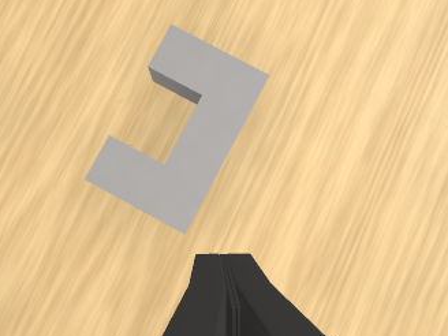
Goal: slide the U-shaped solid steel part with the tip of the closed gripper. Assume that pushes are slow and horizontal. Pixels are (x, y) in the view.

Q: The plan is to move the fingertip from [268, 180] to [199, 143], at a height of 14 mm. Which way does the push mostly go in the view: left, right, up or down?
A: left

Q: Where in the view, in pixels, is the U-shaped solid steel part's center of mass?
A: [185, 134]

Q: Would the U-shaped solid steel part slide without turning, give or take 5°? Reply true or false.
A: true
